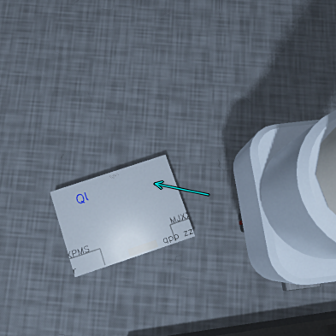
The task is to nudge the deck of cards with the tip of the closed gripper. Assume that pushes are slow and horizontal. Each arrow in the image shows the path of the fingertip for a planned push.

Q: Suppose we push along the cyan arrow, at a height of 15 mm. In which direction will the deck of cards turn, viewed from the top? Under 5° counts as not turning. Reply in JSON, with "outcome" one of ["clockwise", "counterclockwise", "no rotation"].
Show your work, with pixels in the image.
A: The push goes from (208, 194) to (155, 183).
In the image, it goes mostly left.
The center of mass is at (122, 215).
The push's line passes above the center of mass.
Pushing left, above the center of mass, turns it counterclockwise.
Answer: {"outcome": "counterclockwise"}
